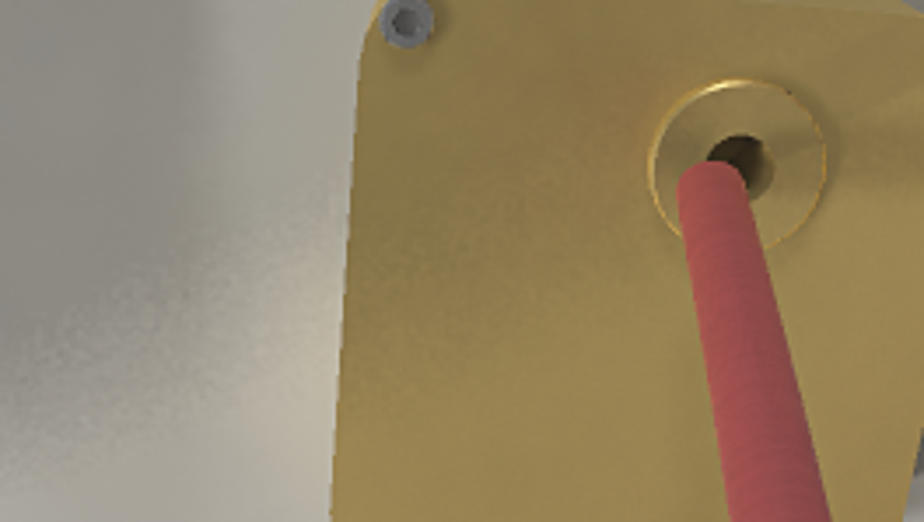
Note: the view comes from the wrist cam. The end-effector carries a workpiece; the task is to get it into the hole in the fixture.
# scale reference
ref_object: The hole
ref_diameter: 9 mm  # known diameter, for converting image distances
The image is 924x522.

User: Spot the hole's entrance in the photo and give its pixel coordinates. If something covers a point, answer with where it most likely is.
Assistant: (739, 170)
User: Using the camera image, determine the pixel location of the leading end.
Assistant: (710, 192)
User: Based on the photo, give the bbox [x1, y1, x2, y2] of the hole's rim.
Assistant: [703, 134, 774, 204]
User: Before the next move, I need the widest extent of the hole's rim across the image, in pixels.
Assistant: 73 px
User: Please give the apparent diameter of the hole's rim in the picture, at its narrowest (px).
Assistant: 68 px
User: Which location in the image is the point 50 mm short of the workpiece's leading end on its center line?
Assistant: (767, 453)
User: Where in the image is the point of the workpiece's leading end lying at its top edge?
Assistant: (713, 160)
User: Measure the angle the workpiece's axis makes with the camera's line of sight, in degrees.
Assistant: 28.2°
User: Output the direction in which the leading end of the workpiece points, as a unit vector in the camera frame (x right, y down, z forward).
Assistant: [0.10, -0.38, 0.92]
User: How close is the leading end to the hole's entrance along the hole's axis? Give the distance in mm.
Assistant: 8.6 mm
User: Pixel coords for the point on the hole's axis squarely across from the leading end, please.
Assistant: (753, 190)
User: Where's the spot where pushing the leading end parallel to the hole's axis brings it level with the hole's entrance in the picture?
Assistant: (698, 172)
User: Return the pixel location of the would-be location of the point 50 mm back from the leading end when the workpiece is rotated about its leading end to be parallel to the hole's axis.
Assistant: (806, 362)
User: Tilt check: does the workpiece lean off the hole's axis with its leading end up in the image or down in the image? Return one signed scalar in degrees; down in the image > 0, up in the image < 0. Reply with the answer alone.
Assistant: -10.5
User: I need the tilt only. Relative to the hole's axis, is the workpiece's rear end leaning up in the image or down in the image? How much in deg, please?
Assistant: down, 10.5°
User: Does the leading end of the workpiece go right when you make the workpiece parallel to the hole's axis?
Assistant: no
